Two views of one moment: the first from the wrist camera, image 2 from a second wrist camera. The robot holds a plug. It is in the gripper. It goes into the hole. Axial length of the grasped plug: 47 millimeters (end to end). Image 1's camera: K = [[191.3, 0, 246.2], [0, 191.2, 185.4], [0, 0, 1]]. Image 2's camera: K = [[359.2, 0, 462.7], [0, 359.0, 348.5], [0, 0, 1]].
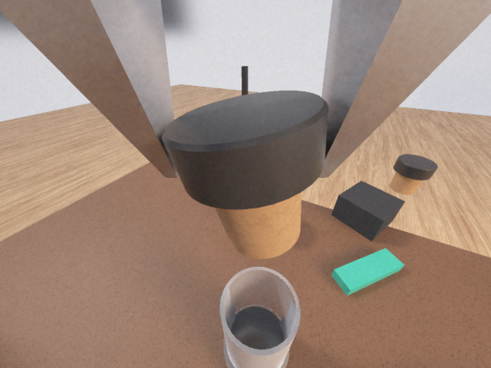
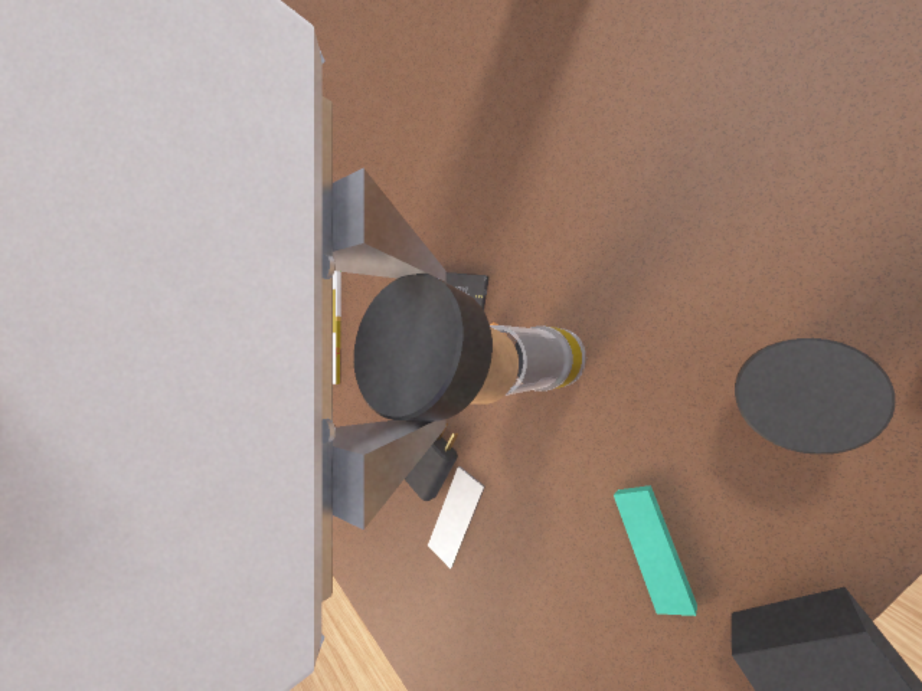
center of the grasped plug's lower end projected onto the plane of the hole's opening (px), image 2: (523, 363)

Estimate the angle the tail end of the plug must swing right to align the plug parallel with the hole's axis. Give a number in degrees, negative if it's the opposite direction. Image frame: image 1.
+10

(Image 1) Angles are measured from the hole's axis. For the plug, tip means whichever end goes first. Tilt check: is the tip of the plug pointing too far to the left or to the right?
right
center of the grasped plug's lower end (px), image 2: (484, 366)
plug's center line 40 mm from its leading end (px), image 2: (415, 348)
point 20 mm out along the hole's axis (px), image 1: (261, 281)
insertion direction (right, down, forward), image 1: [0.00, 0.80, 0.59]
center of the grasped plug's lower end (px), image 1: (263, 226)

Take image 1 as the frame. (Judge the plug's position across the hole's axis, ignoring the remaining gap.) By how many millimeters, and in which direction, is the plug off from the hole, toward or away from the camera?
16 mm away from the camera
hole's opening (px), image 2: (494, 360)
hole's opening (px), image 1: (259, 303)
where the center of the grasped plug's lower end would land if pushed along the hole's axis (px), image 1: (259, 269)
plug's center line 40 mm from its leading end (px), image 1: (245, 133)
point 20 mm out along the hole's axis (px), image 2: (470, 362)

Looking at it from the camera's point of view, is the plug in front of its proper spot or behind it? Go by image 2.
front

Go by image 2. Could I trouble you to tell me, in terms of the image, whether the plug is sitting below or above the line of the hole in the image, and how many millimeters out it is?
Below, 2 mm
